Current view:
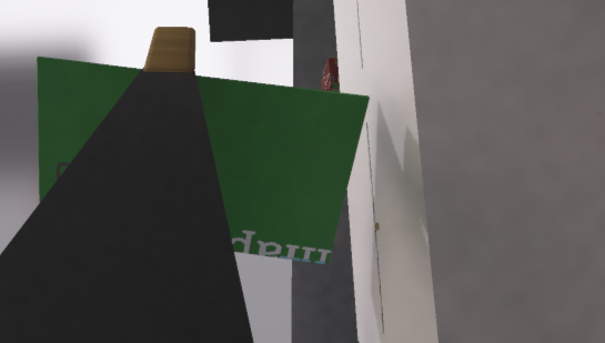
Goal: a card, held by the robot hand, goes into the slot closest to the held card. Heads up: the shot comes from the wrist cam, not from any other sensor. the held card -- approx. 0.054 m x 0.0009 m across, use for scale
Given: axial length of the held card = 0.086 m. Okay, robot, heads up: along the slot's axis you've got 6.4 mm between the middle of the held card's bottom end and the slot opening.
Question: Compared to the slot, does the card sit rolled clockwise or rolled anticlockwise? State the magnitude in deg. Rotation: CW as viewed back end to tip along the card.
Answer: 33° clockwise
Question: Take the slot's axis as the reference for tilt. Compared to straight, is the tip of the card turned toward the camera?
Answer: No
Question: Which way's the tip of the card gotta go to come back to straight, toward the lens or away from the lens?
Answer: Toward
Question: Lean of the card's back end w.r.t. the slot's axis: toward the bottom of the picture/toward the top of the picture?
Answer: Up
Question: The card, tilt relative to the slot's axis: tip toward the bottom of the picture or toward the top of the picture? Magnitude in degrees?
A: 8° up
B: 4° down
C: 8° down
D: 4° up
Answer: C
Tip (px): [347, 186]
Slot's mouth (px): [374, 225]
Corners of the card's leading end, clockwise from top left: [368, 100], [368, 102], [329, 261], [328, 259]
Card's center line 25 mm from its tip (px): [255, 174]
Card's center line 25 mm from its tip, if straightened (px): [254, 187]
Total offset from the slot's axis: 0.0103 m
